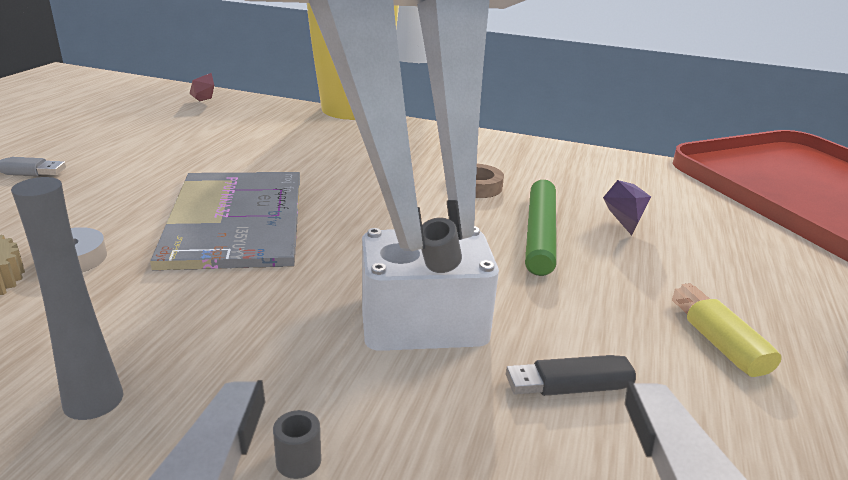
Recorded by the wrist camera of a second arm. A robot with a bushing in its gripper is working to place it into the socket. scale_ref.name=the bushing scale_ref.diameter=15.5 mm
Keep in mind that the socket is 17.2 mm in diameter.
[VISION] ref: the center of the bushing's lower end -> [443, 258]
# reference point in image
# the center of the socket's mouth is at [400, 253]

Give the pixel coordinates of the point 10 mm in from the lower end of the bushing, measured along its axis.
[439, 242]
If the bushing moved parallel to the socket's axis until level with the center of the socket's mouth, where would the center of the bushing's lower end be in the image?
[442, 268]
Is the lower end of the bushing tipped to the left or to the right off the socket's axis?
Right
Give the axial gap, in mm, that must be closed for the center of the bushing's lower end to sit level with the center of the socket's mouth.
5.1 mm
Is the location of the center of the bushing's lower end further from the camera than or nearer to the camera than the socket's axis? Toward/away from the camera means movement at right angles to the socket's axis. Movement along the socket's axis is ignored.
Nearer
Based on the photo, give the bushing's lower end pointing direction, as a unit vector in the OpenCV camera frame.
[0.18, 0.68, 0.71]
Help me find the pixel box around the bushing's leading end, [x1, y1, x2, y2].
[424, 244, 462, 273]
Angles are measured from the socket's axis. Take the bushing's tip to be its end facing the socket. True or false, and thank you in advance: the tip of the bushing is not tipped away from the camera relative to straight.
False
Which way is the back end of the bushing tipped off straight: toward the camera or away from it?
The back end is tipped toward the camera.
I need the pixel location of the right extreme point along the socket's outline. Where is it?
[420, 254]
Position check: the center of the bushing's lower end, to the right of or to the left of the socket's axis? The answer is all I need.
Right
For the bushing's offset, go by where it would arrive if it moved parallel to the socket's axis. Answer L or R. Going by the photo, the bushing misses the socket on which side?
R
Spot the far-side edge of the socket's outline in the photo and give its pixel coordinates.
[401, 243]
